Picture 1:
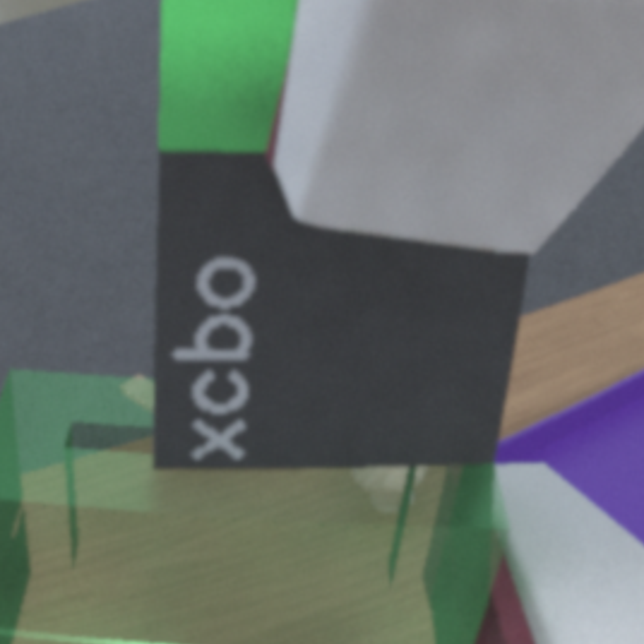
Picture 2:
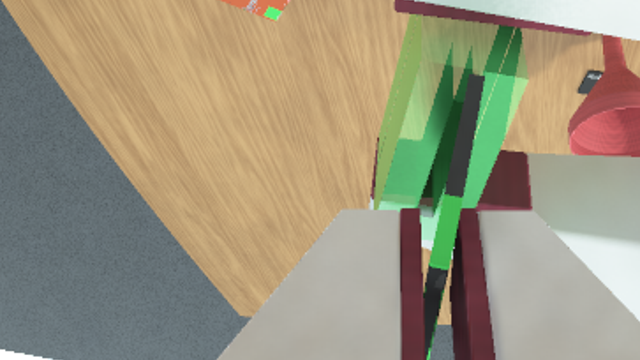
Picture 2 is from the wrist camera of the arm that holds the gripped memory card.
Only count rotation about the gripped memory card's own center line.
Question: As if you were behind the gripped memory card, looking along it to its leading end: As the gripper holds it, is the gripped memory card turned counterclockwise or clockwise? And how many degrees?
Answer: Clockwise, 3°
